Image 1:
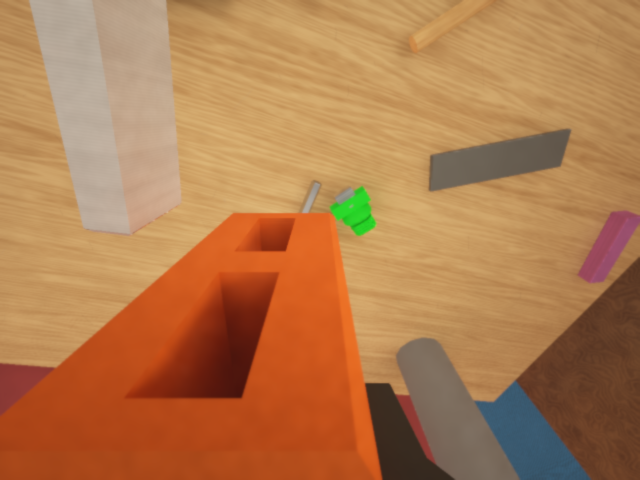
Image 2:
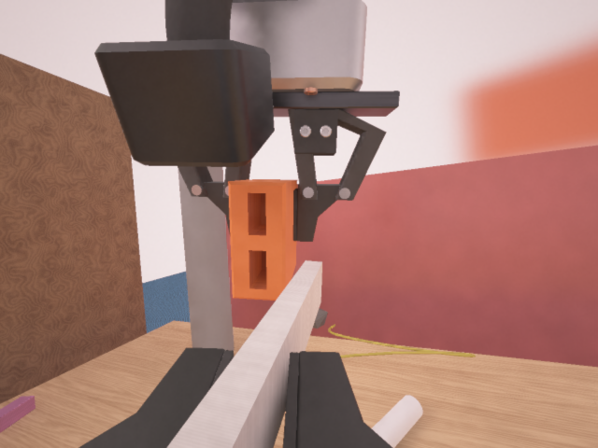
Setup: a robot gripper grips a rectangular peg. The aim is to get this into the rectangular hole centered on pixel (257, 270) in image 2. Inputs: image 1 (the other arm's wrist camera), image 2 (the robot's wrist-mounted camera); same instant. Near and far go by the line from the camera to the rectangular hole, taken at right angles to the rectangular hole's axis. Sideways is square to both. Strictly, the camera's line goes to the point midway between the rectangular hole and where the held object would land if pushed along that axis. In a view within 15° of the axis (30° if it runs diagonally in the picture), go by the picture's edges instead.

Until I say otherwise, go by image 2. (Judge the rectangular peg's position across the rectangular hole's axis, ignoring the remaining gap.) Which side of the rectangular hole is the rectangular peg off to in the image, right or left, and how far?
Right, 20 mm
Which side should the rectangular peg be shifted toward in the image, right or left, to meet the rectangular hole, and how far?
Left, 20 mm
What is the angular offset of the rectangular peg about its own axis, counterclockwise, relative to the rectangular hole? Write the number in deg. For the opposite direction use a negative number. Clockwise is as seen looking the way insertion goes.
0
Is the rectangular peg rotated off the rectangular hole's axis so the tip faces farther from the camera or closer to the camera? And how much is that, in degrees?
farther, 1°
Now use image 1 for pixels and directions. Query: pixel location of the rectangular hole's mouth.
[270, 231]
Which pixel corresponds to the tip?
[141, 217]
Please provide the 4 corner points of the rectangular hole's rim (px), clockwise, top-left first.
[259, 218], [295, 218], [285, 251], [234, 251]
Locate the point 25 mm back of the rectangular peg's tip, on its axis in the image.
[112, 18]
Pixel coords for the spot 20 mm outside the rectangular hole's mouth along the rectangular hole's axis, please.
[259, 79]
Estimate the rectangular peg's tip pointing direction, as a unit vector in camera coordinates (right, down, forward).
[-0.13, 0.90, 0.41]
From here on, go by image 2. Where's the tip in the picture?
[313, 280]
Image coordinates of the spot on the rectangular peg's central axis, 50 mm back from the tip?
[262, 385]
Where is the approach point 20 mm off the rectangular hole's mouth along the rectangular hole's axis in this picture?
[240, 296]
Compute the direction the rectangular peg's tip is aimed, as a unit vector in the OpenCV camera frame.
[0.22, -0.13, 0.97]
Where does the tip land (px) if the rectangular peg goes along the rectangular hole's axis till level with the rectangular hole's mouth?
[313, 278]
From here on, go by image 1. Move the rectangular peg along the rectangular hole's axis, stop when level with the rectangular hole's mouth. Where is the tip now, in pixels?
[143, 227]
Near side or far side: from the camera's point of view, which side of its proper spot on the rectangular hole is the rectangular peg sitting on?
Far side
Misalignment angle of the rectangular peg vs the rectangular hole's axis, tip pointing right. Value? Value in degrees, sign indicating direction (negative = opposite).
-5
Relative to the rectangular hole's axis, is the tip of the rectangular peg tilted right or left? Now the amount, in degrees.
left, 5°
